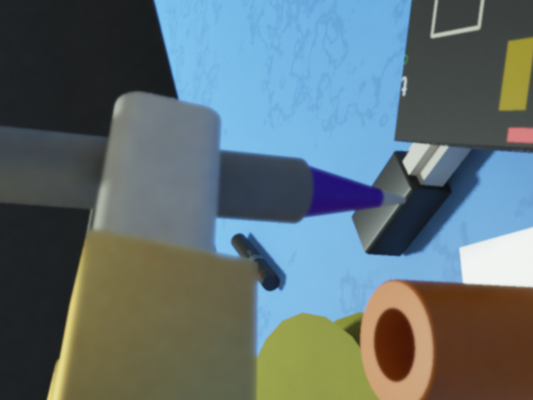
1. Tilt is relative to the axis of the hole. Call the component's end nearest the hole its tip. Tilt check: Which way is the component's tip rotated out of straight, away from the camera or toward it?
The tip is rotated 4.8° away from the camera.
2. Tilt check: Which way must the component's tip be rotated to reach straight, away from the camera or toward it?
The tip must be rotated 4.8° toward the camera.
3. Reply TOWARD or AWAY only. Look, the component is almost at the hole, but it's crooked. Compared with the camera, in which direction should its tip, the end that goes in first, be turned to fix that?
TOWARD
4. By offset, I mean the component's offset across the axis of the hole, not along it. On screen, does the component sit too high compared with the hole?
Yes
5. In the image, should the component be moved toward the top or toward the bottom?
Bottom
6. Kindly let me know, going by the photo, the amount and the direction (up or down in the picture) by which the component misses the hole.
Up, 24.9 mm
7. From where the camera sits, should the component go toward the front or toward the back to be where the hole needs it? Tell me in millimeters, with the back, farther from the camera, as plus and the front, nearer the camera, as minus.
+2.5 mm
